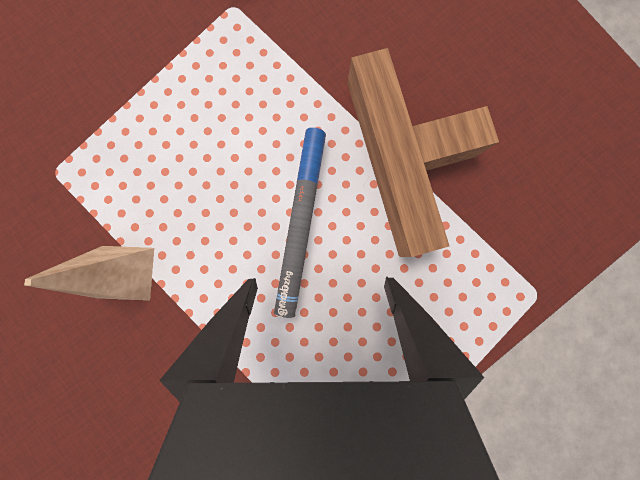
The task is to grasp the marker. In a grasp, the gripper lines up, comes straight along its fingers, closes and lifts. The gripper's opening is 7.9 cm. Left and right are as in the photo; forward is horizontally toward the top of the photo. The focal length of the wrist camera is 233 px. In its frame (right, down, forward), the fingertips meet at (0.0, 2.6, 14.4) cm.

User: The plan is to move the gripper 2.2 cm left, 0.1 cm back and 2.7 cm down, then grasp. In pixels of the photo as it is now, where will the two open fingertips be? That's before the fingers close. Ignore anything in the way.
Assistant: (236, 279) and (344, 278)

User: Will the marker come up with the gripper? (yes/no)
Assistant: yes

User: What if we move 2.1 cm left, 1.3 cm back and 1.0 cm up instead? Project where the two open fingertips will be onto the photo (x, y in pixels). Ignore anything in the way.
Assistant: (215, 308) and (353, 307)

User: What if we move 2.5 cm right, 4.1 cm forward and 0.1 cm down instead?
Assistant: (297, 217) and (422, 215)

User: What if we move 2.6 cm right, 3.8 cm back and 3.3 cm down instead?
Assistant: (303, 328) and (408, 327)

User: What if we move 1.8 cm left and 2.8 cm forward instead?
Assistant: (228, 238) and (355, 237)

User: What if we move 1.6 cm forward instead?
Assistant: (257, 256) and (384, 254)

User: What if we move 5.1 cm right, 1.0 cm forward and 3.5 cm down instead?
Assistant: (336, 263) and (438, 262)
